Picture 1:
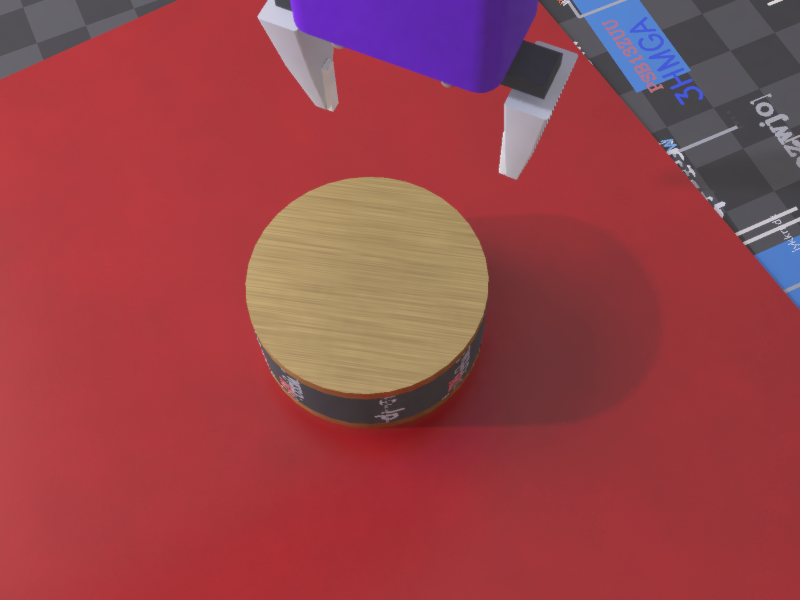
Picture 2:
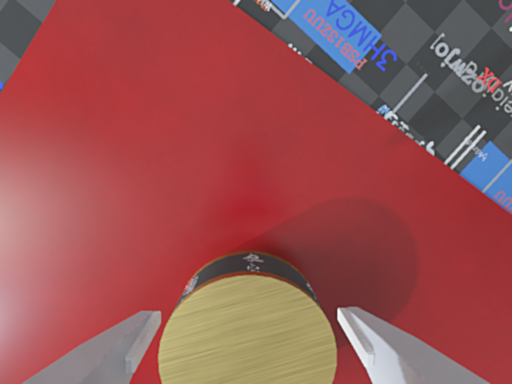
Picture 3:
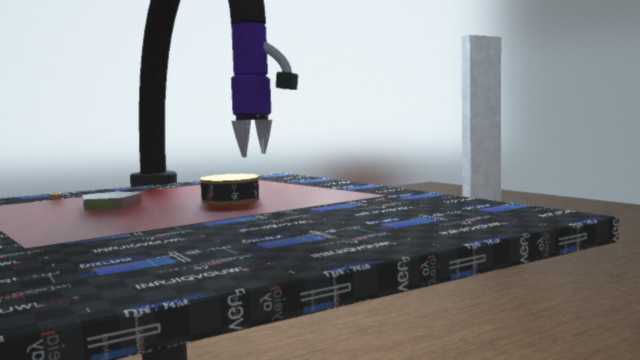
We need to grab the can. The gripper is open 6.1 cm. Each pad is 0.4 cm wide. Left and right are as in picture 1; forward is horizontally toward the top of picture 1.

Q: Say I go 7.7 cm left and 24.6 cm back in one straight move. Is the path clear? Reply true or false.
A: true
